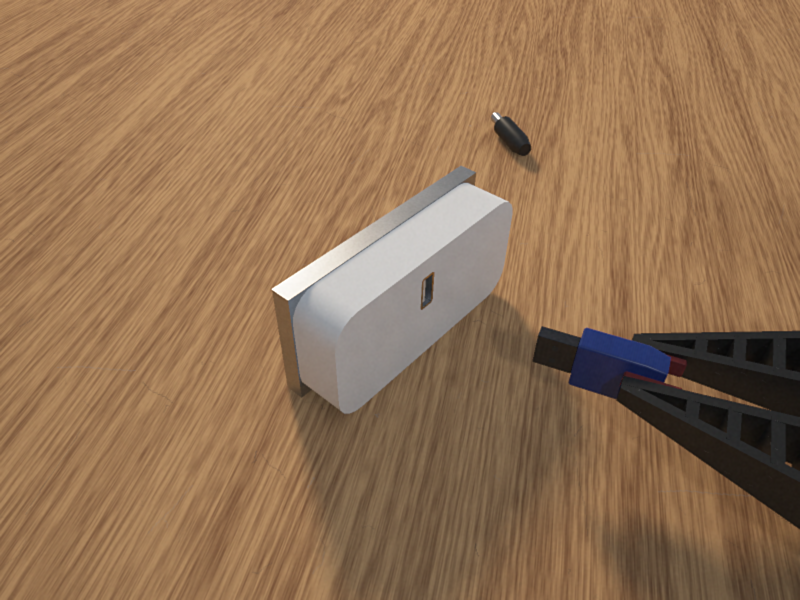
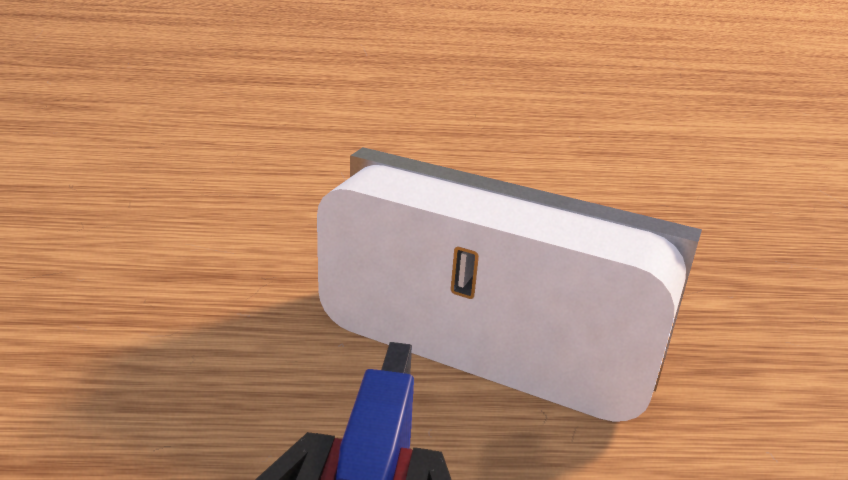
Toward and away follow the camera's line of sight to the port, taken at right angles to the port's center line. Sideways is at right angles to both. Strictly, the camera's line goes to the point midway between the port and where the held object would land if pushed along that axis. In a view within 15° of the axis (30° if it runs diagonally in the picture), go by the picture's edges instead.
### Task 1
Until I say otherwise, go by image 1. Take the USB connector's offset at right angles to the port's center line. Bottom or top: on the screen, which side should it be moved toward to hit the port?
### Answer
bottom
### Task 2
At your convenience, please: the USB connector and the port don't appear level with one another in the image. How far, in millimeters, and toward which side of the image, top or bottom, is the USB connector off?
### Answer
Toward the top, 2.7 mm
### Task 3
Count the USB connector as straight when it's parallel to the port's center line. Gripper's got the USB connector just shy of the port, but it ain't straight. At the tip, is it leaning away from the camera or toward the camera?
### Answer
Toward
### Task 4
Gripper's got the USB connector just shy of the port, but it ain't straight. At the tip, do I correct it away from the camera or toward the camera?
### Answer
Away
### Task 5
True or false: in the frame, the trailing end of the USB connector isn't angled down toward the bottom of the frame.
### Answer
True
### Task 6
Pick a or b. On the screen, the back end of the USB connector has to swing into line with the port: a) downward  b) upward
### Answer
a
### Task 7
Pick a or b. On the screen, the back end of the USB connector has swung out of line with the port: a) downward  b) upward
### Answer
b
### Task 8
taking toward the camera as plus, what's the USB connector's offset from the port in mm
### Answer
-1.1 mm
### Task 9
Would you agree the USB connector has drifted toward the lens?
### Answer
No
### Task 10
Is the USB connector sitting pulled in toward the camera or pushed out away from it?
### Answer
Pushed out away from the camera, 1.1 mm.
